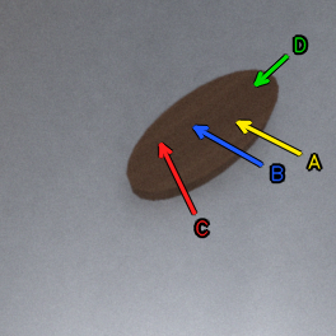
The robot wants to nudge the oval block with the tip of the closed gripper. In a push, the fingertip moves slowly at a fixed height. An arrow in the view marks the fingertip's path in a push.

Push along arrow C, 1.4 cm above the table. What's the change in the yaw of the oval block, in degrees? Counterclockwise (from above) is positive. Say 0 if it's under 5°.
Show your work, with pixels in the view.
The push goes from [194, 212] to [161, 145].
In the view, it goes mostly up.
The center of mass is at [202, 136].
The push's line passes left of the center of mass.
Pushing up, left of the center of mass, turns it clockwise.
Answer: -37
